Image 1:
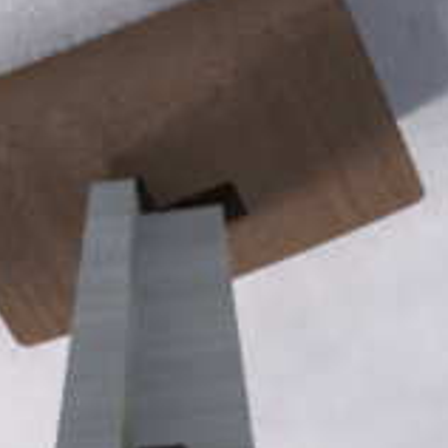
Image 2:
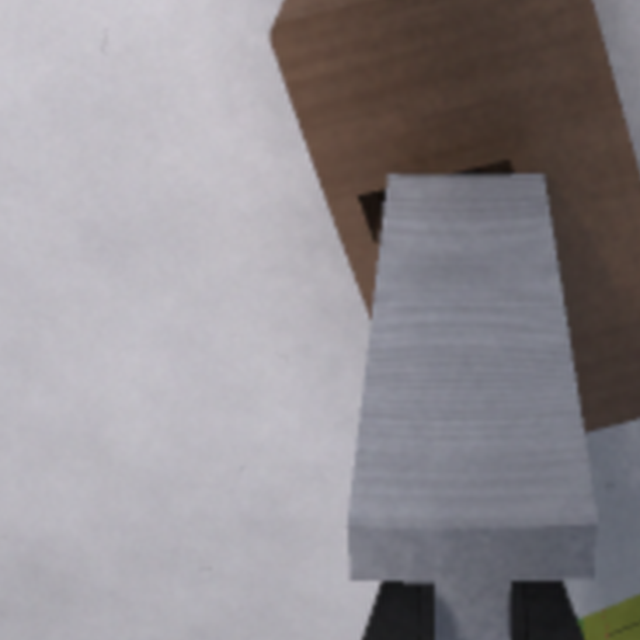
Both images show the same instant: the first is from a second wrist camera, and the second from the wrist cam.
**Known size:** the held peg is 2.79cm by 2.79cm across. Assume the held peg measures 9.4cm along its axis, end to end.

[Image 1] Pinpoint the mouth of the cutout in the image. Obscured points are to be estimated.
x=181, y=220

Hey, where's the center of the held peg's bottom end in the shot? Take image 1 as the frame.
x=162, y=228

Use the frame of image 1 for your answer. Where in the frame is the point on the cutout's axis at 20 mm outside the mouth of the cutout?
x=183, y=263

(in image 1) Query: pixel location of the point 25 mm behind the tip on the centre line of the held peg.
x=163, y=287

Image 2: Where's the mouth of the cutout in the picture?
x=454, y=242

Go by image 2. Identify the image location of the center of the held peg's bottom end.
x=465, y=240

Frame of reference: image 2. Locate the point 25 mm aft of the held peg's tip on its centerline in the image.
x=467, y=311

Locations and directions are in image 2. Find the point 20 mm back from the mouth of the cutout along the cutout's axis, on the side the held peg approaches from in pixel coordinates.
x=454, y=296

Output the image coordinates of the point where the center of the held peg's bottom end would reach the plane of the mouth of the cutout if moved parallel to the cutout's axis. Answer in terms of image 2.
x=465, y=223

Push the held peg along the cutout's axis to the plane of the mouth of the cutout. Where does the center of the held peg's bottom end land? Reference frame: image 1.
x=162, y=215

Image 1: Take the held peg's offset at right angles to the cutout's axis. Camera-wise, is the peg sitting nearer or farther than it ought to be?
nearer

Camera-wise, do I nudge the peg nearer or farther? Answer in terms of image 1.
farther

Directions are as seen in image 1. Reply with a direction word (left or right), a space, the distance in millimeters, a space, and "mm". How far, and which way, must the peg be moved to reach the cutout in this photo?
right 4.4 mm

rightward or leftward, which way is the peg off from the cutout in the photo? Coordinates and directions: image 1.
leftward

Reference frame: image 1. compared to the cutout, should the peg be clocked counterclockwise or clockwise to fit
counterclockwise

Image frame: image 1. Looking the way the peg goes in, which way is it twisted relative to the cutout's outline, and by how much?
Clockwise, 16°
